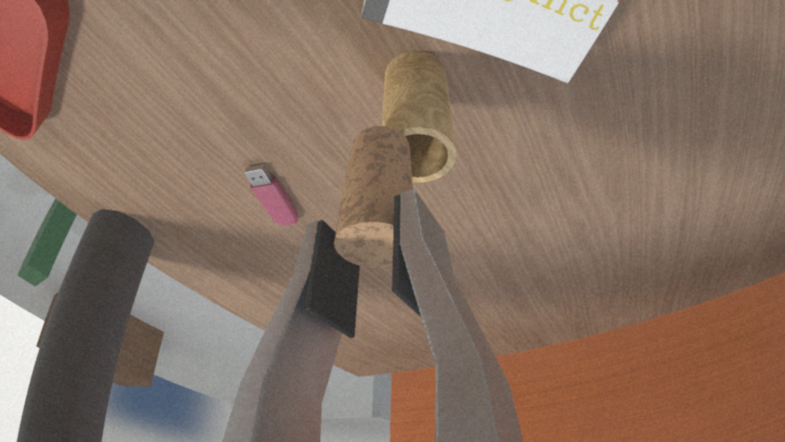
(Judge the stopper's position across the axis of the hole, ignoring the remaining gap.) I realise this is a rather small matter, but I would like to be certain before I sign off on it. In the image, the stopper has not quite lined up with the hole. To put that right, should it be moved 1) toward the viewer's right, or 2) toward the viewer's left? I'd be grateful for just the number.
1
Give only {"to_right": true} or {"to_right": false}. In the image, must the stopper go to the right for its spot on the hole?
{"to_right": true}
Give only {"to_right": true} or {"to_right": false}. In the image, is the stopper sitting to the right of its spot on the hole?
{"to_right": false}
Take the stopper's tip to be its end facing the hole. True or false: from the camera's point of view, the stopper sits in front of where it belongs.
True
